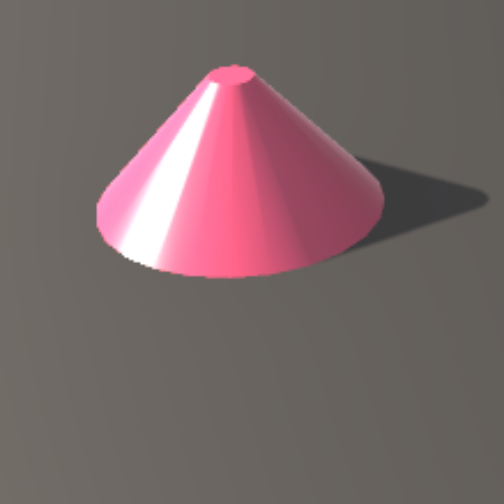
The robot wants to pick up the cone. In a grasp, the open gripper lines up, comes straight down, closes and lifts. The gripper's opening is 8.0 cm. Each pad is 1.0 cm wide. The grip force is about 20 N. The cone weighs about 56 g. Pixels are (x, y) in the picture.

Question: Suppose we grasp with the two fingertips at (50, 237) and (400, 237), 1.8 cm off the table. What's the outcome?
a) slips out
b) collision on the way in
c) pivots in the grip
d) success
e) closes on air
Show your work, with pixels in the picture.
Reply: Way in: clear.
Between the pads: nothing. They close 2.4 cm to the side of it.
Answer: e
